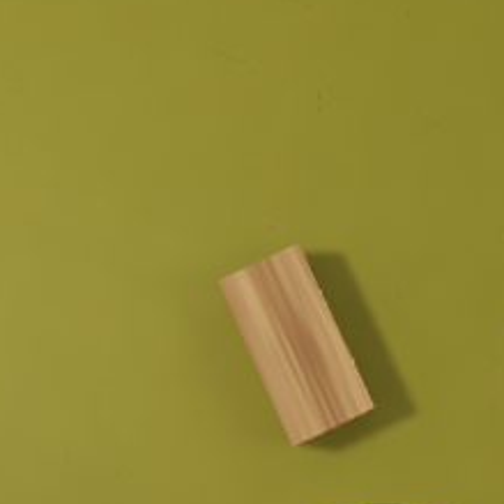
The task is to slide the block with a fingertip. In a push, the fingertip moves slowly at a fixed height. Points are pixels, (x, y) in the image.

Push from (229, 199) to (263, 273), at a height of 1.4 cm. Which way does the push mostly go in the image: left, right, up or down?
down

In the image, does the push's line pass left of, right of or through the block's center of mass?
Through it

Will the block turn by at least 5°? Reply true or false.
false
